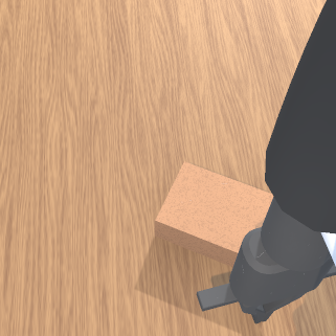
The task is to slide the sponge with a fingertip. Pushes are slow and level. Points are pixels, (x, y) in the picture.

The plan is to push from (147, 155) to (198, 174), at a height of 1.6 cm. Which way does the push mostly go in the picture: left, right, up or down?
right

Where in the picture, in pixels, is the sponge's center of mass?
(223, 218)

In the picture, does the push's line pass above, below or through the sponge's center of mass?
Above it

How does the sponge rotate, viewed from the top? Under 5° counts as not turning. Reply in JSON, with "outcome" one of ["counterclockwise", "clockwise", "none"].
{"outcome": "clockwise"}
